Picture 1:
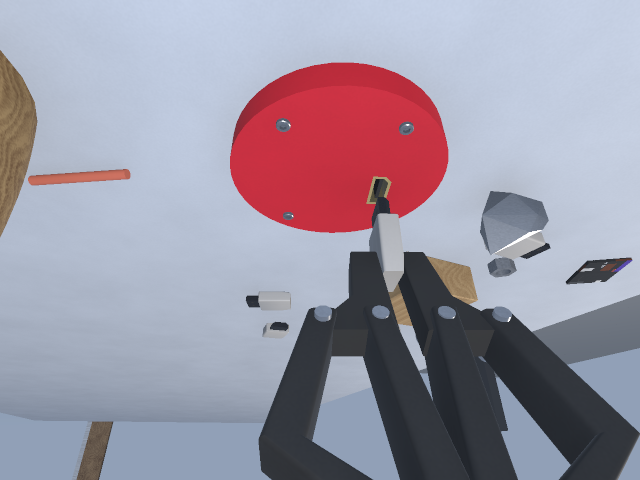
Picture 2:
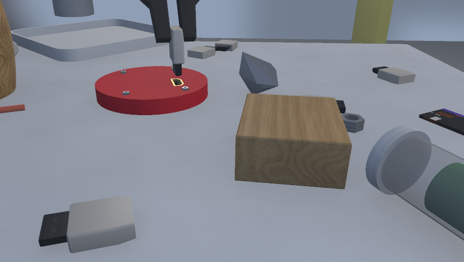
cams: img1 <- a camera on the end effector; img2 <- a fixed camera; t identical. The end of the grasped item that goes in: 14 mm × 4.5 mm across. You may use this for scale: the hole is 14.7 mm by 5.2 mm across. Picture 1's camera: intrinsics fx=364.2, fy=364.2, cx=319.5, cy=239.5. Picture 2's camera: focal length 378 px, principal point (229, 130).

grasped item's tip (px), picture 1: (380, 207)
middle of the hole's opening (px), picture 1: (379, 191)
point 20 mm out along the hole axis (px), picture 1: (384, 235)
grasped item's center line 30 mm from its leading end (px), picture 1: (388, 279)
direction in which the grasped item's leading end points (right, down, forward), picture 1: [-0.01, -0.86, 0.50]
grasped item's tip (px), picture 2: (177, 73)
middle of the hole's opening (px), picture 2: (177, 82)
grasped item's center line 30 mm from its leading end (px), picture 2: (175, 29)
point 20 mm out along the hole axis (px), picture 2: (176, 53)
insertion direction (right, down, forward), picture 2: [-0.01, 0.91, 0.42]
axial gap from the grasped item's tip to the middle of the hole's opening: 6.8 mm
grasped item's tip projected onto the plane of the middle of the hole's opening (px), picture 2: (178, 82)
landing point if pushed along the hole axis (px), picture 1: (378, 193)
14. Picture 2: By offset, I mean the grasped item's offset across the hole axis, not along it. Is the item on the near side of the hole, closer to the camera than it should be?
Yes
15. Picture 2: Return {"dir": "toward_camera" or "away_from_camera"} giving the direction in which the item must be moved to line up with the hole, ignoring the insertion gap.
{"dir": "away_from_camera"}
